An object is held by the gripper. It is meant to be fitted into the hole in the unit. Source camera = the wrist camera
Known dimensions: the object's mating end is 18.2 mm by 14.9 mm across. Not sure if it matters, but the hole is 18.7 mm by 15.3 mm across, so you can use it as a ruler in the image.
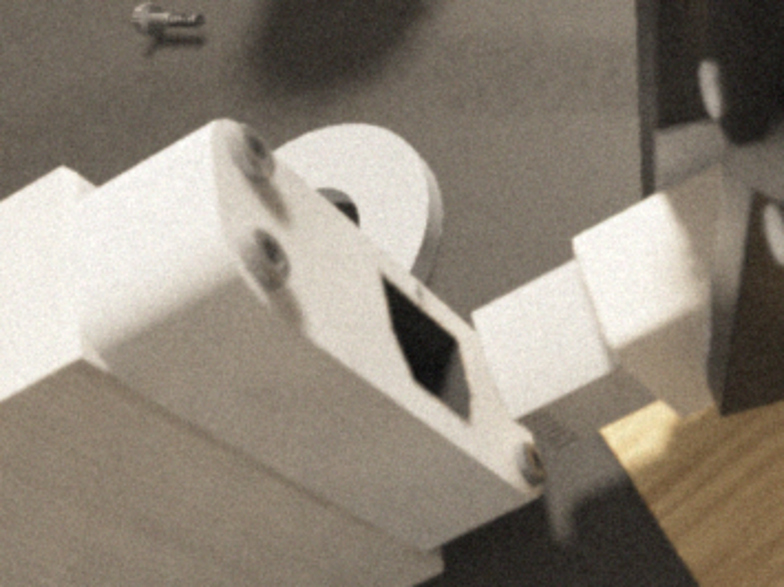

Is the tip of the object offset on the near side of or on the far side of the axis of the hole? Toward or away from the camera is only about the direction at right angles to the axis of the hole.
Far side
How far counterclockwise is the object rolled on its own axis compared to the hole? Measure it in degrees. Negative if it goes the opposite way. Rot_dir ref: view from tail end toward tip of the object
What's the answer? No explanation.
4
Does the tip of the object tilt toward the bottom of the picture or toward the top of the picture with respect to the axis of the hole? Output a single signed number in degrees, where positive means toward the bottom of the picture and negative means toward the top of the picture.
0
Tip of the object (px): [518, 388]
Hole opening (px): [431, 354]
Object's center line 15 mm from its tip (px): [620, 337]
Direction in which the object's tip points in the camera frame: [-0.88, 0.44, 0.18]
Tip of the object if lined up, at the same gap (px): [475, 331]
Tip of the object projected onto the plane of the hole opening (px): [475, 410]
